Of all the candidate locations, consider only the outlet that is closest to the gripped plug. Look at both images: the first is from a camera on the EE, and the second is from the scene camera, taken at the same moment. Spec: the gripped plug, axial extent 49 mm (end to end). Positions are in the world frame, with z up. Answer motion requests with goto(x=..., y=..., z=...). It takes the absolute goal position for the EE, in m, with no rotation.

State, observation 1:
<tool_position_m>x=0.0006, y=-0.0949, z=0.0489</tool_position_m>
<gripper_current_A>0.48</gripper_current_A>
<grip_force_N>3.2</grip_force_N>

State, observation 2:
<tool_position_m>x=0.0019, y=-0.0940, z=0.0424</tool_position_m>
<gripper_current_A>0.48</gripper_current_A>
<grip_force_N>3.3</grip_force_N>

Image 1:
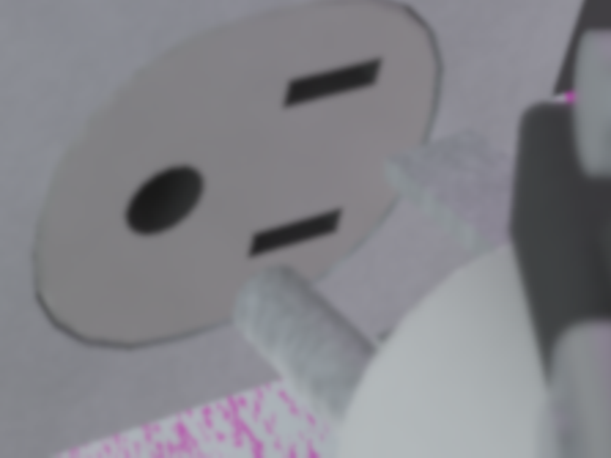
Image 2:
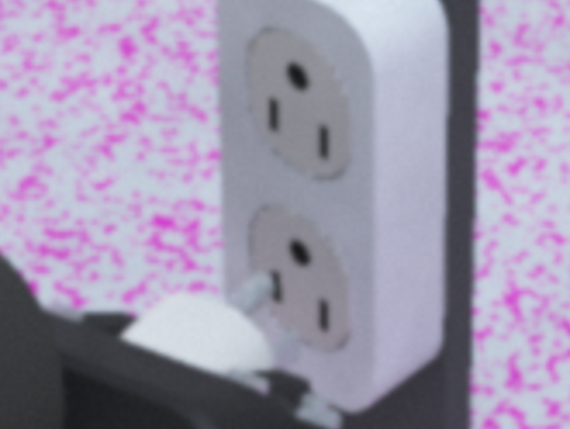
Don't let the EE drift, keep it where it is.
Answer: goto(x=0.0019, y=-0.0940, z=0.0424)
